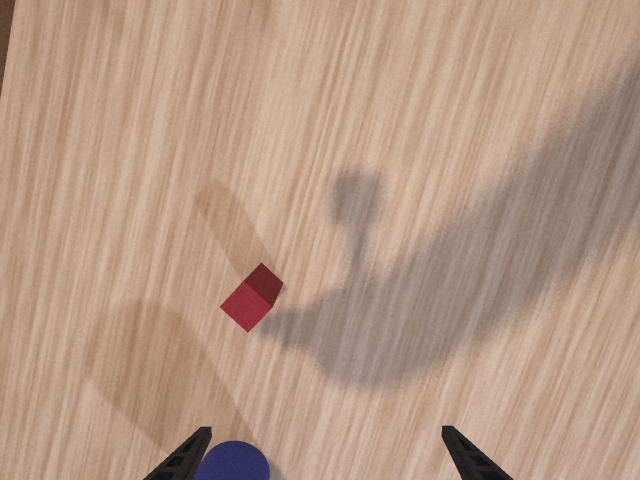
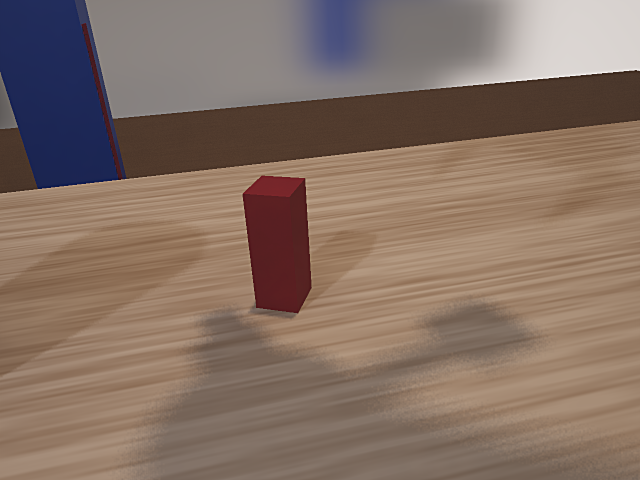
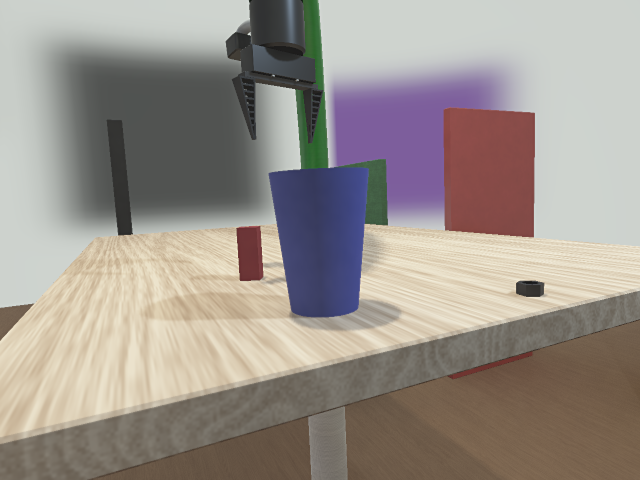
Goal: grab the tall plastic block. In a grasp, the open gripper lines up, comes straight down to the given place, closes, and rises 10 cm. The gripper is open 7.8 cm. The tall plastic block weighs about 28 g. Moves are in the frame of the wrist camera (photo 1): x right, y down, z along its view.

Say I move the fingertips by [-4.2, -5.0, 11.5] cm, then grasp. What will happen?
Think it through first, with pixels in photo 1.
Open fingertips: [198, 263] and [318, 262]
Their height above the table: 3.8 cm
Way in: clear.
Between the pads: nothing. They close 0.5 cm to the side of it.
Answer: The fingers miss it, and close on air.

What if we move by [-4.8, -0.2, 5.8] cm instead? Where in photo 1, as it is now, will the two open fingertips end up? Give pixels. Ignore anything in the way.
[149, 366] and [305, 365]

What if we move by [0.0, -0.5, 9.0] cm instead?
[256, 343] and [390, 342]
